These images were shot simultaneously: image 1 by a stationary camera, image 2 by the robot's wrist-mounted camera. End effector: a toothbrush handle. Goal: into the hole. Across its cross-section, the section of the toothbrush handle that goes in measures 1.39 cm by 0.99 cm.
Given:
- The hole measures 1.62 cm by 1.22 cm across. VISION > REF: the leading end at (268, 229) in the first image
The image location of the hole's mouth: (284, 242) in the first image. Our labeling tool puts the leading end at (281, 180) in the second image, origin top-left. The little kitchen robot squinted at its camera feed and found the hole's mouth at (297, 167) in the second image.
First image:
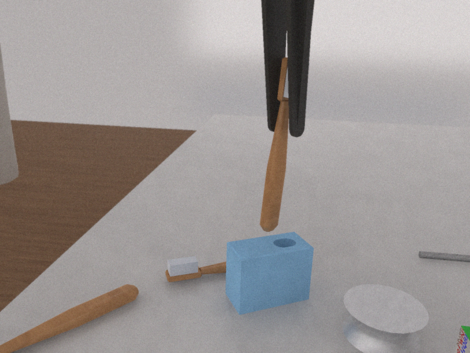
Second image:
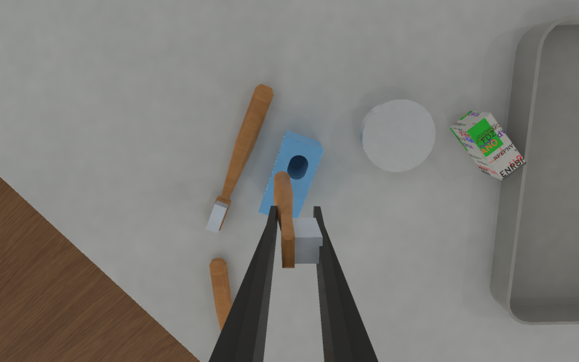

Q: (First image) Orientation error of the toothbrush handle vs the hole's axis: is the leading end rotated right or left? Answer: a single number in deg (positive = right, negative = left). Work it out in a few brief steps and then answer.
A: Leading end at (268, 229)
50 mm back along its center line: (277, 160)
If it were straight, that would be at (272, 159)
The difference has a component of 5.1 px right
At about 1.54 px/mm, that's 5.1 / 1.54 = 3.3 mm
Its tail end leans asin(3.3 / 50) = 4° that way, so its leading end points left
Final answer: -4
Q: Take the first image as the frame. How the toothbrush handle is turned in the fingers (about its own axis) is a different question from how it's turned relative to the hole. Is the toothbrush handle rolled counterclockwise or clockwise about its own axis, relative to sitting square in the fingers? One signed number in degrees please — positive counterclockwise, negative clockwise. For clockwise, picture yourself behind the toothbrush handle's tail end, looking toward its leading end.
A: 0
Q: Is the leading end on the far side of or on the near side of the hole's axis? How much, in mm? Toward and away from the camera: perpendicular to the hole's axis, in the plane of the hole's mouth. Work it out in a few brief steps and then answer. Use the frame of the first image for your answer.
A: Leading end at (268, 229), hole at (284, 242)
Gap along the axis ≈ 8.4 mm
Pushed straight in, it lands at (267, 240)
Its miss has a component of 0.9 px to the far side
Scale that way ≈ 0.65 px/mm
Offset = 0.9 / 0.65 = 1.4 mm
Final answer: 1.4 mm to the far side
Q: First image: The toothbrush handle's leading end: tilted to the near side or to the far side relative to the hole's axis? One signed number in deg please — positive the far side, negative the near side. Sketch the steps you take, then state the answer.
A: If it were straight, the toothbrush handle would be seen about 65° from end-on
It's seen about 64° from end-on
Its tail end leans 65 - 64 = 1° to the near side, so its leading end points to the far side
Final answer: 1
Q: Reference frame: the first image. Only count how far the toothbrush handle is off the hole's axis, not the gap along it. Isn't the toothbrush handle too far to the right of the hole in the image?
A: No
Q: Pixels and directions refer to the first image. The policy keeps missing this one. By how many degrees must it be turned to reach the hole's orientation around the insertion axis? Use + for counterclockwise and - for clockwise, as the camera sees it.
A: -19°
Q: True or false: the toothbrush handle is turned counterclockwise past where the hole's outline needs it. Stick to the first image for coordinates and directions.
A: True
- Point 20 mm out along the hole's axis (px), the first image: (286, 216)
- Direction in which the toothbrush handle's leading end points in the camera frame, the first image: [-0.09, 0.94, 0.32]
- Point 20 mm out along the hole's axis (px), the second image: (297, 174)
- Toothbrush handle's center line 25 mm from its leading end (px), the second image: (282, 189)
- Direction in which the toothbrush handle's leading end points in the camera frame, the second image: [-0.05, -0.20, 0.98]
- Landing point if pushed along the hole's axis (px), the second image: (282, 177)
